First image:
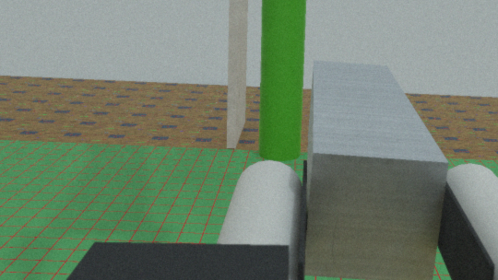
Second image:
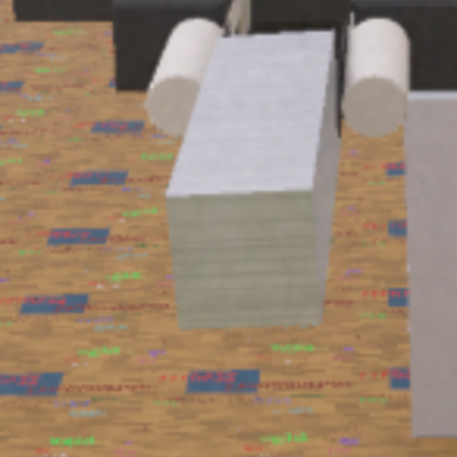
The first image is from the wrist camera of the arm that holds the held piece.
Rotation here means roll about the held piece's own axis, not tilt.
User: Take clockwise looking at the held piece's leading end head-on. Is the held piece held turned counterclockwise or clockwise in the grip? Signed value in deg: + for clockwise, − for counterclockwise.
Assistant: -3.5
